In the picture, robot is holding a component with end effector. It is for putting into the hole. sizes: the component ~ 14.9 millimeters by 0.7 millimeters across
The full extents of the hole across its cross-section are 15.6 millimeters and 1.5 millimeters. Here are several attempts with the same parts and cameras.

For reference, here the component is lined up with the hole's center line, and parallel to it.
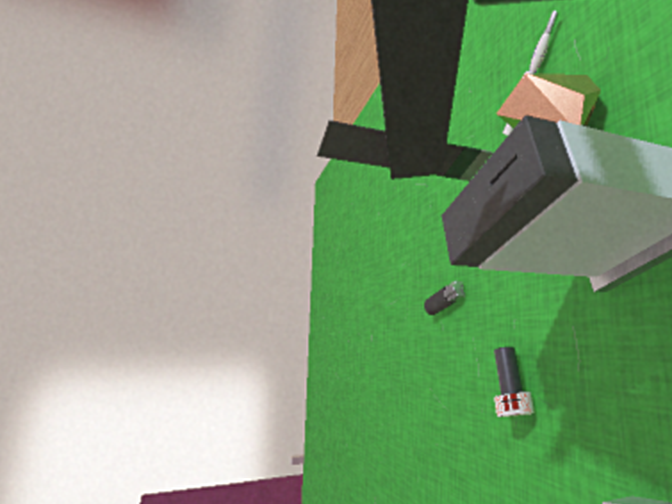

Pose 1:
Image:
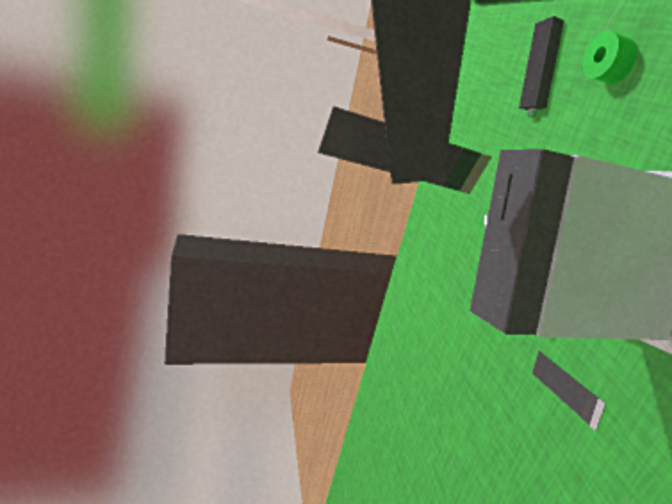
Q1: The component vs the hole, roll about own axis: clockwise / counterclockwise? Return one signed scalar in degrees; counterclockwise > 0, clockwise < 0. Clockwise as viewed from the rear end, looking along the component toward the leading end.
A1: -33
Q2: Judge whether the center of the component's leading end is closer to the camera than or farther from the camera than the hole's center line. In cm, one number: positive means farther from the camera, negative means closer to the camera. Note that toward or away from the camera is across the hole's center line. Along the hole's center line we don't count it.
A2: -0.1
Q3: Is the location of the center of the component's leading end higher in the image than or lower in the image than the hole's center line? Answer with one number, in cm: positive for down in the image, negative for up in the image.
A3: -0.5
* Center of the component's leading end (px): (480, 175)
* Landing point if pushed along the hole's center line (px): (512, 181)

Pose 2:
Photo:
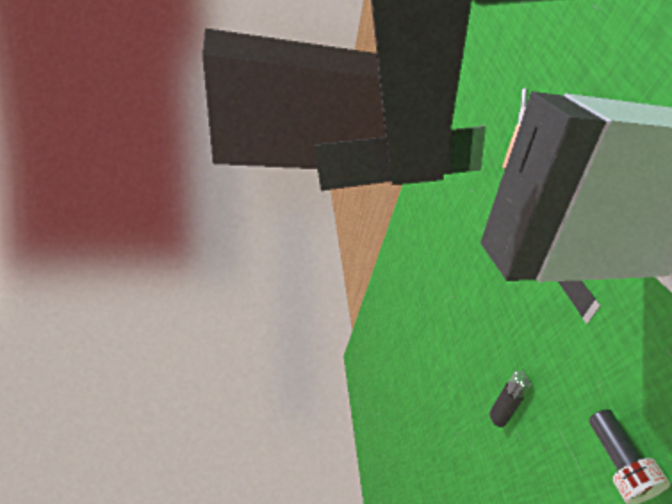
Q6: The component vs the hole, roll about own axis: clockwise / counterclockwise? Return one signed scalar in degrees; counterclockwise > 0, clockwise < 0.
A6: -2
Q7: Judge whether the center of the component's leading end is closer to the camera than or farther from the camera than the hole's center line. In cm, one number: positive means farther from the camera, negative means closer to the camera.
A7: 0.0
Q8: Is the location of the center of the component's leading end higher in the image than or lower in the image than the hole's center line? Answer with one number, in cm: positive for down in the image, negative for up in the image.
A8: 0.0
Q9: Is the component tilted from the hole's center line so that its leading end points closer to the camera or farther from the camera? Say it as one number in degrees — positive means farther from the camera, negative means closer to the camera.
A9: -6
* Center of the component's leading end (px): (483, 148)
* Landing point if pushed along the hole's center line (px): (527, 151)

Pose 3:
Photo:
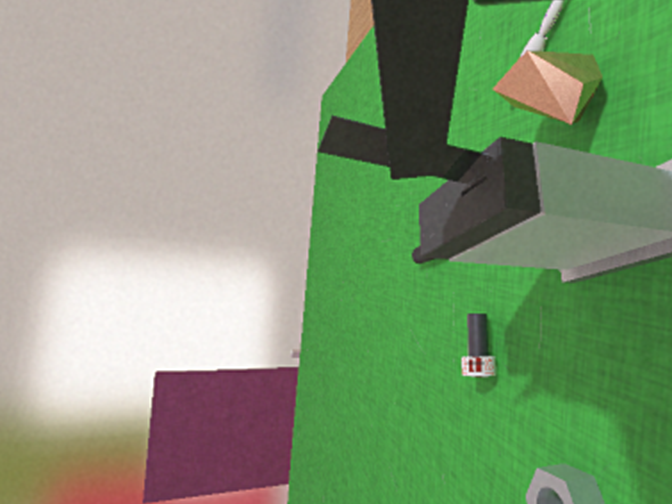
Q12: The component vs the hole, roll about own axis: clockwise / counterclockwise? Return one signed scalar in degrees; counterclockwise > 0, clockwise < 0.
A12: 13
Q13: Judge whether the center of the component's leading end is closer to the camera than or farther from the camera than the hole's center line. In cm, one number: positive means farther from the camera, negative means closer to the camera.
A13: -0.3
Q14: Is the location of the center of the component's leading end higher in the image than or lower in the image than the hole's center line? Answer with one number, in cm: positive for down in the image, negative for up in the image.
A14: -0.5
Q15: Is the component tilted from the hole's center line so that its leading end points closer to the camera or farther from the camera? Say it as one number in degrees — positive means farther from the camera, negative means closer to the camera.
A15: 1
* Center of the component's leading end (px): (479, 170)
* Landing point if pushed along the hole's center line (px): (480, 170)

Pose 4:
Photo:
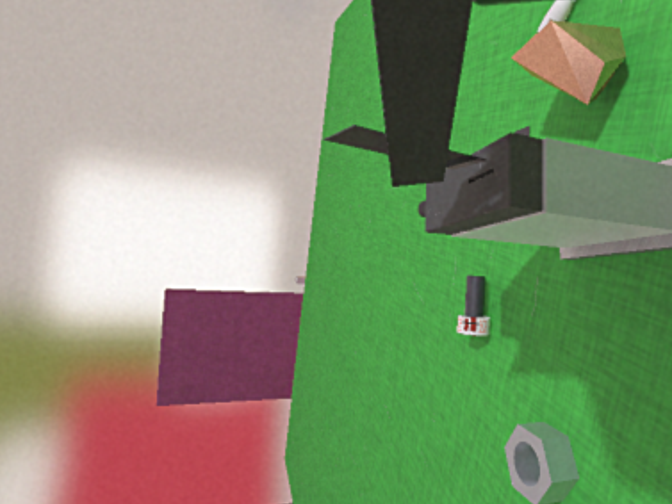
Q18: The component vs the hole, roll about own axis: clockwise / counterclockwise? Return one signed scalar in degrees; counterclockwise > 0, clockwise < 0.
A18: -1
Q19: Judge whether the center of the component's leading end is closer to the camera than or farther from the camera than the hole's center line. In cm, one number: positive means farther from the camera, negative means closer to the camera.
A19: 0.2
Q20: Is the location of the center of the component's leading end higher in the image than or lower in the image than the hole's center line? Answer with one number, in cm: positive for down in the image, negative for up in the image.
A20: -0.3
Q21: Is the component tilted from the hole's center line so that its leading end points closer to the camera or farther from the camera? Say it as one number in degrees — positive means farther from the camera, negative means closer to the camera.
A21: 18
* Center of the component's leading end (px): (468, 164)
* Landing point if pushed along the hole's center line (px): (479, 166)
